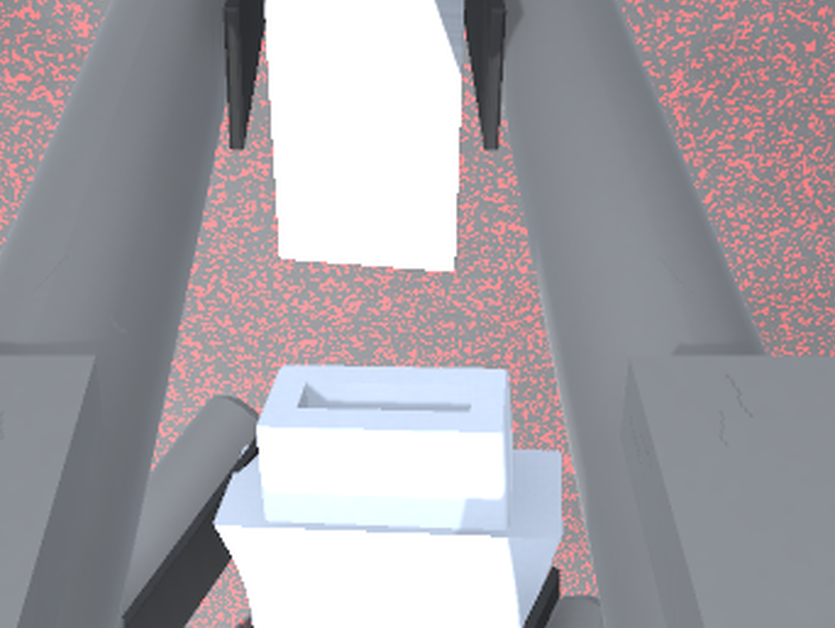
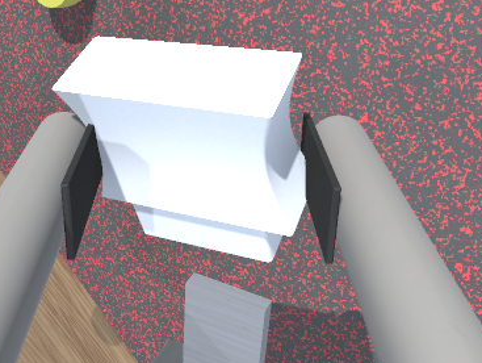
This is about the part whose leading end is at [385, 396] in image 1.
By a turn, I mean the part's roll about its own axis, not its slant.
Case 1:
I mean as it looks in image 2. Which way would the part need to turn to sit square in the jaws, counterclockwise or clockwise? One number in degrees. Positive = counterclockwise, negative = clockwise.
+23

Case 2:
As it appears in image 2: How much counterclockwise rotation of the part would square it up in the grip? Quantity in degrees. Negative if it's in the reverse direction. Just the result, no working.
+23

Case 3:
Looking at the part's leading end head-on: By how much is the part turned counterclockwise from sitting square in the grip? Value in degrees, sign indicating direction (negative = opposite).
+23

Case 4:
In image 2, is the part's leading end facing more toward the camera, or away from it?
Away
